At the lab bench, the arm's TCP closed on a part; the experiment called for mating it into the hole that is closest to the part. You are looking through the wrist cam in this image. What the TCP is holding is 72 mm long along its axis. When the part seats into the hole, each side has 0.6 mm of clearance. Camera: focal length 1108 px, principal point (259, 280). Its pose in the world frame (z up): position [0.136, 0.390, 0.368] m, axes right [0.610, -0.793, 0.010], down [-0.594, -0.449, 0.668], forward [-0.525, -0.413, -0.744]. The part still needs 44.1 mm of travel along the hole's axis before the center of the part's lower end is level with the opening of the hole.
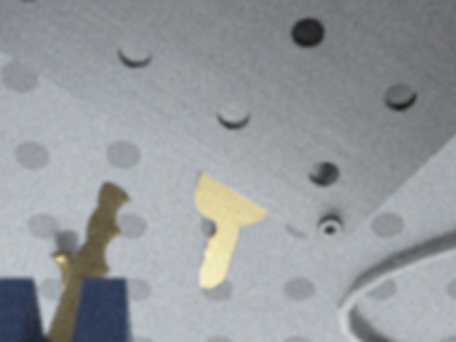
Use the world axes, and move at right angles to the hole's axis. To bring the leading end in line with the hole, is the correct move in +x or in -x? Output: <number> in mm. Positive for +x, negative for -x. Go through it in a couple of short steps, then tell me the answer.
Move right ≈ -0.2 mm, along [0.44, -0.90, 0.00]
Move away from the camera ≈ -1.1 mm, along [-0.90, -0.44, 0.00]
x: -0.2 × 0.44 + -1.1 × -0.9 = 0.9 mm
So: 0.9

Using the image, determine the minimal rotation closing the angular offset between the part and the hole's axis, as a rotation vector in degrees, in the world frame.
[10, -13, 0]

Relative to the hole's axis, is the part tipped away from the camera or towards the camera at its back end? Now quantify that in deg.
Towards, 16 deg

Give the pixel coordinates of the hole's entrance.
(135, 54)

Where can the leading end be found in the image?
(116, 192)

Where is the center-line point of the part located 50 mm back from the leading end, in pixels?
(71, 329)

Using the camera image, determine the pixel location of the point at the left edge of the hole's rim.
(118, 51)

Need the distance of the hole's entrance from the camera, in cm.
22.8 cm

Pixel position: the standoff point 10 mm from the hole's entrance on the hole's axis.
(131, 80)

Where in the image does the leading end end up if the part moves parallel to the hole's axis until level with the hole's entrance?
(135, 59)
